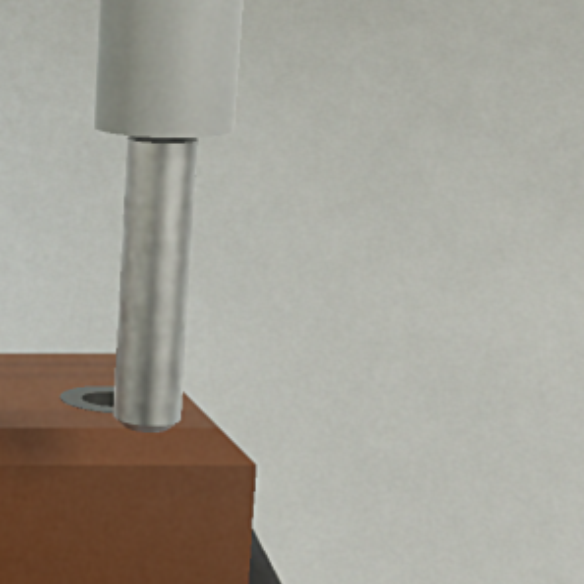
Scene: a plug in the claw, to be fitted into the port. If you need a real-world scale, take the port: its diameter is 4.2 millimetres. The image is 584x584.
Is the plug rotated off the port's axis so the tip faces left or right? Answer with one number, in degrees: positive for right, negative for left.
0
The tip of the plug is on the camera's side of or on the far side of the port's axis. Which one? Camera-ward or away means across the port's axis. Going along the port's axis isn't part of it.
Camera's side
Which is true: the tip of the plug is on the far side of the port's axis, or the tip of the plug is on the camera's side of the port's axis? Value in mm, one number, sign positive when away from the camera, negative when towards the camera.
-14.3
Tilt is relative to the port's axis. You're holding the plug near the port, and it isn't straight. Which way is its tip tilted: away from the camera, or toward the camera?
away
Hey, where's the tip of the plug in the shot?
(146, 425)
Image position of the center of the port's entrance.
(111, 399)
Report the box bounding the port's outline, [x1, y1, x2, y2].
[81, 392, 142, 407]
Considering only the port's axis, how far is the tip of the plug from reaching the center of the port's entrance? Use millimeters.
2.3 mm
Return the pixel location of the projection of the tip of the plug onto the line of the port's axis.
(113, 367)
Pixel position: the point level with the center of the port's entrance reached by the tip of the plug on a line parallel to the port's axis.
(144, 461)
